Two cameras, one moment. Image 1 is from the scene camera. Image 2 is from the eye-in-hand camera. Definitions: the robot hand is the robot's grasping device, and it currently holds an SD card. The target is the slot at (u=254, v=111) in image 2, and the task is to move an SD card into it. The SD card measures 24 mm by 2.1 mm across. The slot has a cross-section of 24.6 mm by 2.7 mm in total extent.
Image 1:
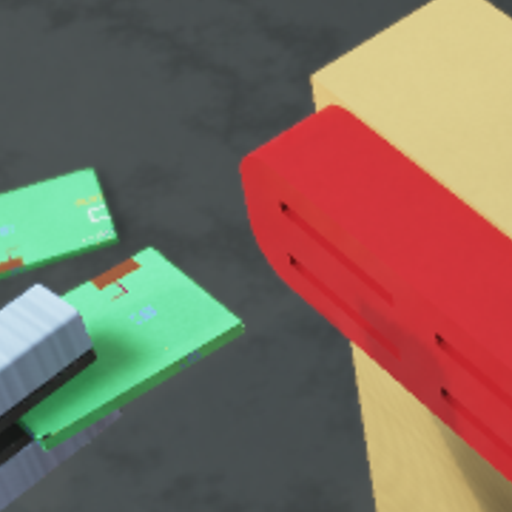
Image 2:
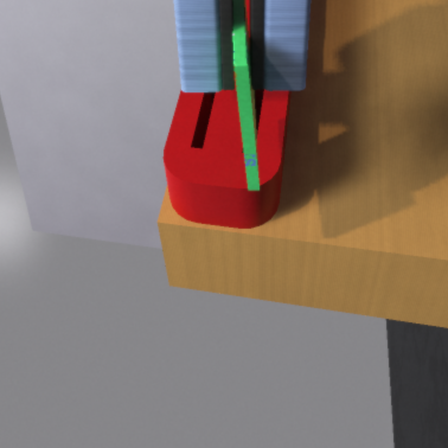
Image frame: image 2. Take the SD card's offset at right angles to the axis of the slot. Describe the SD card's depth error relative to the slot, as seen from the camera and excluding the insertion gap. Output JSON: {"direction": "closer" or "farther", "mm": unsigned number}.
{"direction": "closer", "mm": 18.6}
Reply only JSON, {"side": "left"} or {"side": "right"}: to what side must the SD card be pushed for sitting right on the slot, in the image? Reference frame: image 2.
{"side": "right"}
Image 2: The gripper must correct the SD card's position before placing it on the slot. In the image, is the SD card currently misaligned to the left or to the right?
To the left
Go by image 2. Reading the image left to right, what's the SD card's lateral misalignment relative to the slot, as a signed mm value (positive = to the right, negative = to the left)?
-0.8 mm
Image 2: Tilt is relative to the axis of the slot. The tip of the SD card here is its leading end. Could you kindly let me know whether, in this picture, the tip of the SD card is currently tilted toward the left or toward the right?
The tip is tilted toward the right.
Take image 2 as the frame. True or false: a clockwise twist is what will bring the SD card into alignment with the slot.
True
